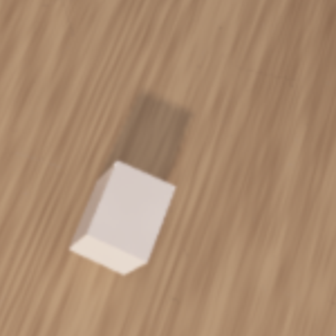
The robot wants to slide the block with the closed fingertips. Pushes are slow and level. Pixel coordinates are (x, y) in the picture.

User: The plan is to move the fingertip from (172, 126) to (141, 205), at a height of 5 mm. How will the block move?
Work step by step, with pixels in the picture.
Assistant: In the picture, it goes mostly down.
The center of mass is at (120, 218). Projected to the push's height, it's at (114, 223).
The push's line passes right of the center of mass.
Pushing down, right of the center of mass, turns it clockwise.
Answer: It slides, and turns clockwise by about 25° (seen from above).
